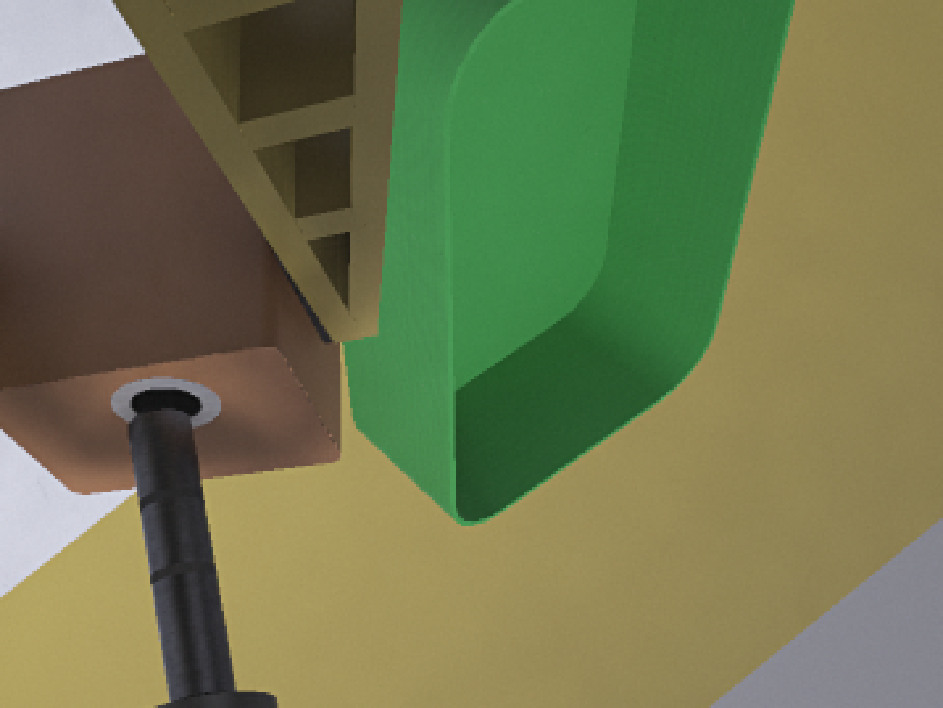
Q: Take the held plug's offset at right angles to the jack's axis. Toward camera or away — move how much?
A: 1.3 mm toward the camera.

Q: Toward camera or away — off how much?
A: 1.3 mm away from the camera.

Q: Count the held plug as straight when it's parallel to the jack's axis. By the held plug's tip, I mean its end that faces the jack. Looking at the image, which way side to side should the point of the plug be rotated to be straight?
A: Right

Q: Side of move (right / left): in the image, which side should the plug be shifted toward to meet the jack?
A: Right

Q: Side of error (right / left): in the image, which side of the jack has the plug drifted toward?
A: Left

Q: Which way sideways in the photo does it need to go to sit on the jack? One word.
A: right
